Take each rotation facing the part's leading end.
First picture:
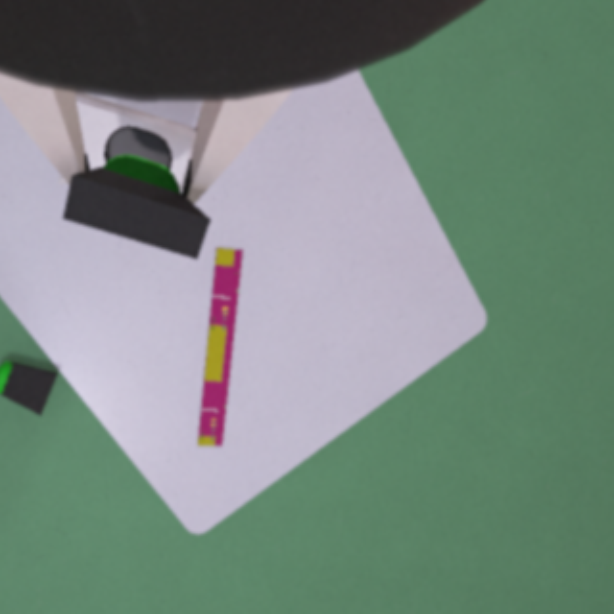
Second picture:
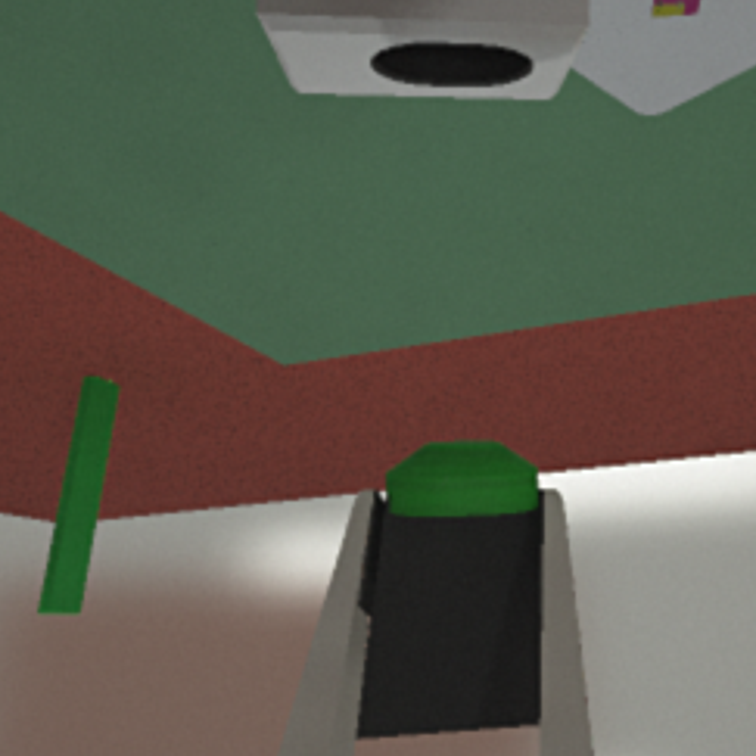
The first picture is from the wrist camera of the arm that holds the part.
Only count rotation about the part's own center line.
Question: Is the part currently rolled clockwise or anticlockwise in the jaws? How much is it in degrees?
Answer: 14.5 degrees anticlockwise
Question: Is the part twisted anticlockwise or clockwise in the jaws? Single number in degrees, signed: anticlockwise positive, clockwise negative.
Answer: +14.5
